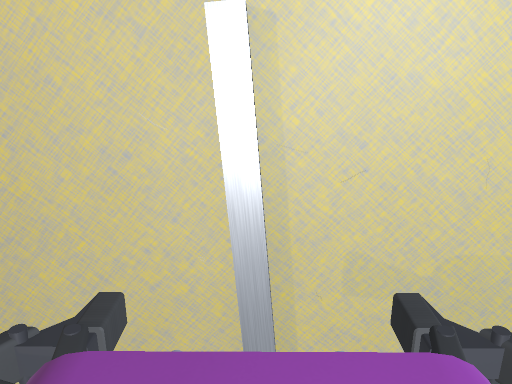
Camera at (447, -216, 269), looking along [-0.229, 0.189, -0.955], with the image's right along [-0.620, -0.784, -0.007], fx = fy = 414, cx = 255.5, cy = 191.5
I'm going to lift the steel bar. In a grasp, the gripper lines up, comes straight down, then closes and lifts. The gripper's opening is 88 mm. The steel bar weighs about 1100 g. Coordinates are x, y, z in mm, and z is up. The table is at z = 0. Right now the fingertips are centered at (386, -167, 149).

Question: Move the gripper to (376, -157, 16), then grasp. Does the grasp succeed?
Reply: Yes.

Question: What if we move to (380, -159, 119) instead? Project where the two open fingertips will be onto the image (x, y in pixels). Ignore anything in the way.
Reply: (143, 287) and (358, 287)
